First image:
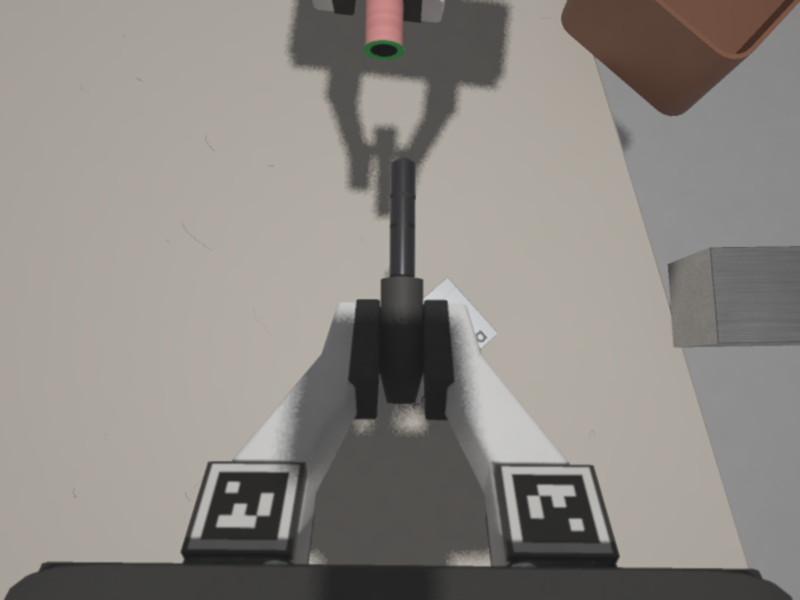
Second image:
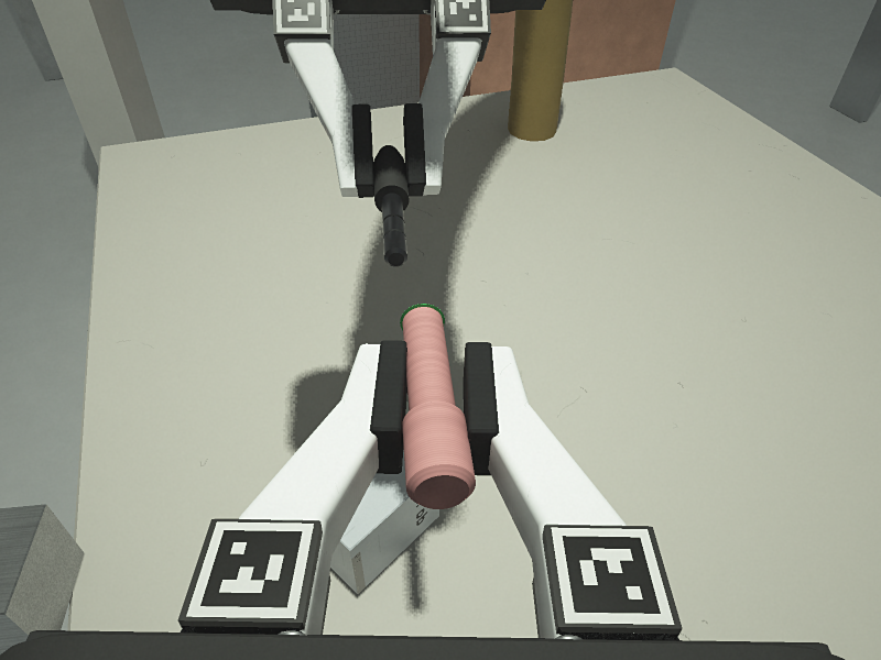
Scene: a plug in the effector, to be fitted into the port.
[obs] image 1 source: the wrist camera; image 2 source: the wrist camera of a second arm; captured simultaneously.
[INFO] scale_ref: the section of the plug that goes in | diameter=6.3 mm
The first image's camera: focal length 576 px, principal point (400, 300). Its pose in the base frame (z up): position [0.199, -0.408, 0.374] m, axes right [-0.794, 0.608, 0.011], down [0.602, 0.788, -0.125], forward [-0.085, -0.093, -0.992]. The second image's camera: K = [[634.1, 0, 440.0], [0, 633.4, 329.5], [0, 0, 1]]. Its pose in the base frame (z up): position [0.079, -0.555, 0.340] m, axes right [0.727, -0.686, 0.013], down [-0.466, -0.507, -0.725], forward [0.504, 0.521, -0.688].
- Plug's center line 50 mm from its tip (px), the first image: (401, 362)
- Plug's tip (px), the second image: (396, 259)
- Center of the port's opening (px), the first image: (383, 50)
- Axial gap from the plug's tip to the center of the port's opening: 27.9 mm
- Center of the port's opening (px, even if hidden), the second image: (422, 321)
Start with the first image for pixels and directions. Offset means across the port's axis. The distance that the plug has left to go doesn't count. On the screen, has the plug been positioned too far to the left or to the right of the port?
It has been positioned too far to the right.
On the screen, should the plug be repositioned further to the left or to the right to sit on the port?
It should be repositioned further to the left.
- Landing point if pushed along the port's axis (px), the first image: (404, 51)
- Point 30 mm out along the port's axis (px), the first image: (382, 168)
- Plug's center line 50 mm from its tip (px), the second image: (389, 168)
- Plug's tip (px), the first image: (403, 160)
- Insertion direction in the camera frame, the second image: [0.09, 0.63, -0.77]
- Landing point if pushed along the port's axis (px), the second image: (400, 323)
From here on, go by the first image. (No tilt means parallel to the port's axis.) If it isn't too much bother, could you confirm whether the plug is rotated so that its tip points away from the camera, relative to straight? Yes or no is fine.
Yes
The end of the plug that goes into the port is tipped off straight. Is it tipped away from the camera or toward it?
away
